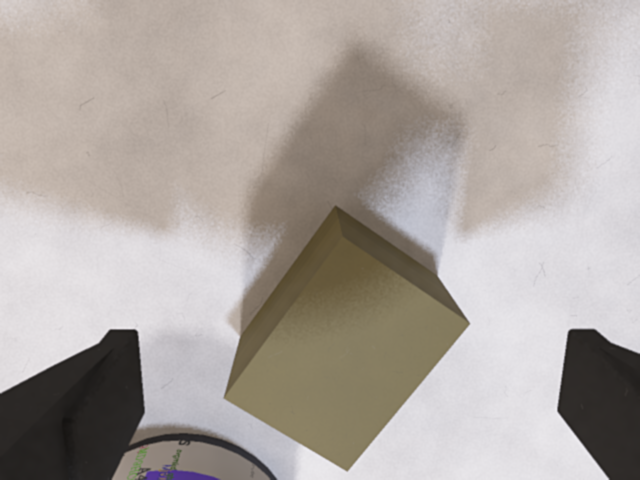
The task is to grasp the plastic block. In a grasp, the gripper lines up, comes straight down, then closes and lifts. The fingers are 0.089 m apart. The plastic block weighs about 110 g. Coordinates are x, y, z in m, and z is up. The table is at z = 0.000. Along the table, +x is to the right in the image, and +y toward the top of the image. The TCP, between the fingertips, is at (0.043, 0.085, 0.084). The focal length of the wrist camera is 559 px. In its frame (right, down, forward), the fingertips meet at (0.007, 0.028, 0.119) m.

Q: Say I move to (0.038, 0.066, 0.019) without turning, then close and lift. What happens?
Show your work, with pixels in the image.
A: Open fingertips: (188, 327) and (456, 326)
Their height above the table: 0.019 m
Way in: clear.
The fingers overlap it by 0.023 m from their tips.
Width at the pads: 0.063 m
Once gripped, the pads press on it about 10° from head-on.
Weight: about 110 g
Center of mass: (341, 331), 0.001 m horizontally from the middle of where it's gripped
The pads can hold that.
Answer: It's held firmly, and lifts cleanly.
